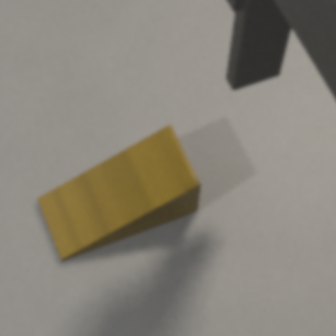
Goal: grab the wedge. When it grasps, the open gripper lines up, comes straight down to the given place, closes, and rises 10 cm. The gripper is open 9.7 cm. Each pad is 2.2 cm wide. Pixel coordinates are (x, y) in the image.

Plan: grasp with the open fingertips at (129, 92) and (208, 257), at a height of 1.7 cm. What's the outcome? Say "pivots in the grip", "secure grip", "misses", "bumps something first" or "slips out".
secure grip
